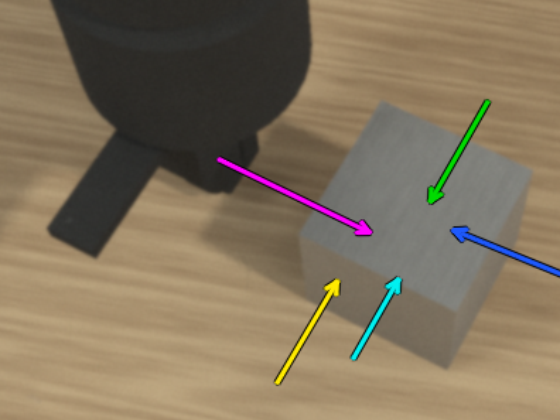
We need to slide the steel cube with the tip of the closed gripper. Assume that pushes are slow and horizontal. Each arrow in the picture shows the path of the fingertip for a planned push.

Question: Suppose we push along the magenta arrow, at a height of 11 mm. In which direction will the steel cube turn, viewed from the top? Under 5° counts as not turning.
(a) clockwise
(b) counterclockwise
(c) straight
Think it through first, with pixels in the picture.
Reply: The push goes from [219, 159] to [369, 232].
In the picture, it goes mostly right.
The center of mass is at [415, 238]. Projected to the push's height, it's at [413, 256].
The push's line passes through the center of mass.
Pushing right, through the center of mass, slides it with almost no turn.
Answer: c
